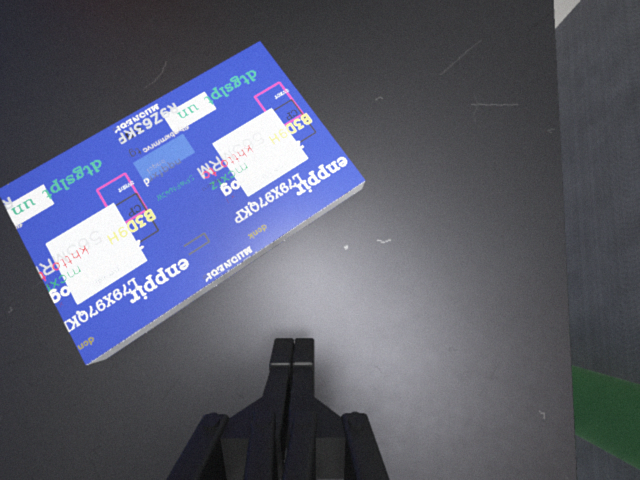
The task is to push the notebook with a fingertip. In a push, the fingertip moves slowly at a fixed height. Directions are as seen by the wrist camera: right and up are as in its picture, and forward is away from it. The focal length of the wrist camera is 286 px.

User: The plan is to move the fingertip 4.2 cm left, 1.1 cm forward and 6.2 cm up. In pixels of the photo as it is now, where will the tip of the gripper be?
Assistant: [207, 215]

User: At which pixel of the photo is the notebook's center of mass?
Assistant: [188, 189]

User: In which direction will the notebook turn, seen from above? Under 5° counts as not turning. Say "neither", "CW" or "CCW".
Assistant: neither

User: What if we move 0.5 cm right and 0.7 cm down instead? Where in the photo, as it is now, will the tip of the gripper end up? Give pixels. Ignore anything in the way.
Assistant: [307, 372]

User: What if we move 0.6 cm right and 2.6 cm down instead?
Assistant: [310, 418]
